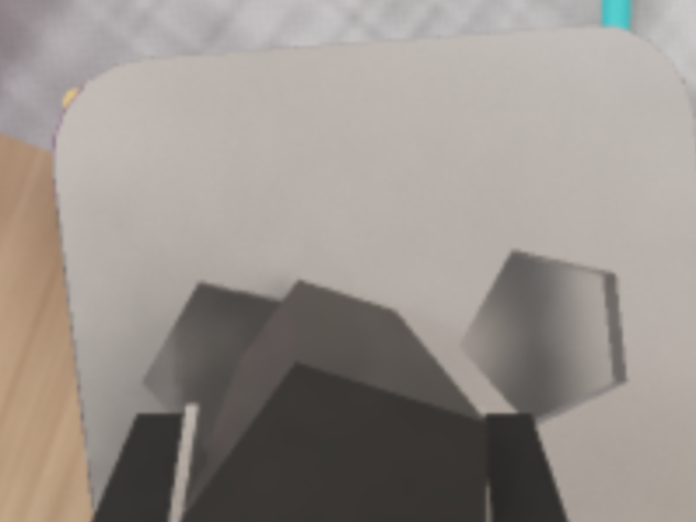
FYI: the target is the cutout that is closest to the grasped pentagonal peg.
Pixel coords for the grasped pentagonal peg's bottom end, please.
(325, 362)
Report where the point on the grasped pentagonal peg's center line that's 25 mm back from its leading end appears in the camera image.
(328, 381)
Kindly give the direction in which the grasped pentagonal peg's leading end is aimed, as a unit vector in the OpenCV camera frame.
[-0.06, -0.13, 0.99]
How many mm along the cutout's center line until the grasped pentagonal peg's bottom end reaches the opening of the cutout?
Can't tell exactly from nearly end-on: roughly 0 to 26 mm. A side view would settle it.
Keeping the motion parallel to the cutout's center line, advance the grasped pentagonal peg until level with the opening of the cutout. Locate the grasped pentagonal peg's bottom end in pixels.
(321, 362)
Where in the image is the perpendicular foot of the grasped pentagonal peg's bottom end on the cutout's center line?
(242, 371)
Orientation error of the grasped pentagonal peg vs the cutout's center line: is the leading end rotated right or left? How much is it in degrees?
7° right
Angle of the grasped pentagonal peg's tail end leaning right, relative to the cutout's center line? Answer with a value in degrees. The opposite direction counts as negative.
-7
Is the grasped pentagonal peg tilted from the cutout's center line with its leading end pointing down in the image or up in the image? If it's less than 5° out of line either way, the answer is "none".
Up
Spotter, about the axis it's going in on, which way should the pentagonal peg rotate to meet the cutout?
Counterclockwise
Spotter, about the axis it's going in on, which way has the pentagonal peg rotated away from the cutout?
Clockwise
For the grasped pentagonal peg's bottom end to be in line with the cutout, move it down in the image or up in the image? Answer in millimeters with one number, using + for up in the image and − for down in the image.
-1
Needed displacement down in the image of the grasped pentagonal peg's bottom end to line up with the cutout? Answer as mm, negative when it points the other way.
1
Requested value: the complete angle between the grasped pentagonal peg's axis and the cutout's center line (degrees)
10
